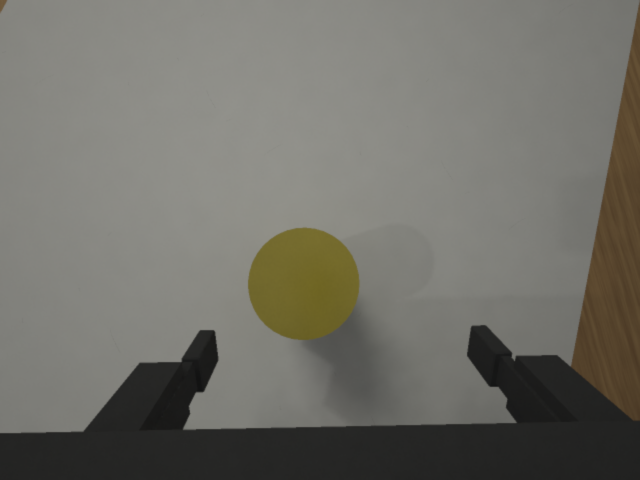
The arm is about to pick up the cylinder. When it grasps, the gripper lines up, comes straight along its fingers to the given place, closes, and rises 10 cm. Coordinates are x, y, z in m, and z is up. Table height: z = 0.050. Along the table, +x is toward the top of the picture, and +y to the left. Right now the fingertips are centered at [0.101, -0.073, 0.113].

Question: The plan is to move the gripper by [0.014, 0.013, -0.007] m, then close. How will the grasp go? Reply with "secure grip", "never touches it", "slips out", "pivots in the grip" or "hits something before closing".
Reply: secure grip
